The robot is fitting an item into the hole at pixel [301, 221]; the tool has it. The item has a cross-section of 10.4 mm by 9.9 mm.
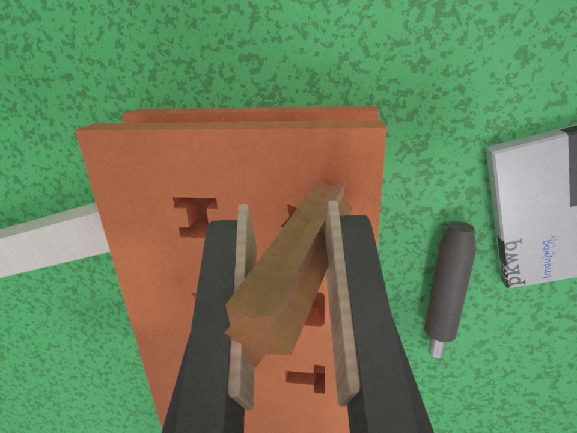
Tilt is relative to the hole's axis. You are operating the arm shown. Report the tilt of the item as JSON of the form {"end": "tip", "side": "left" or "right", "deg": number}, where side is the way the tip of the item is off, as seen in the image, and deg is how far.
{"end": "tip", "side": "right", "deg": 10}
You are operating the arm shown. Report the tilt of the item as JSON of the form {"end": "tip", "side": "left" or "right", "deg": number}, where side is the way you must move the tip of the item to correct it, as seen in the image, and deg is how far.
{"end": "tip", "side": "left", "deg": 10}
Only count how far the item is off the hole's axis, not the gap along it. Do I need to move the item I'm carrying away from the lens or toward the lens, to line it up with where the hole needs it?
I need to move it away from the lens.
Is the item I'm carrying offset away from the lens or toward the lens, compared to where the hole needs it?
It's offset toward the lens.
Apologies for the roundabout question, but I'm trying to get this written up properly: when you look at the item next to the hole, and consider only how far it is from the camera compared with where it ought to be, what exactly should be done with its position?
Move it farther from the camera
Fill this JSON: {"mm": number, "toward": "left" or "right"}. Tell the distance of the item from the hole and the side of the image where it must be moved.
{"mm": 6.4, "toward": "left"}
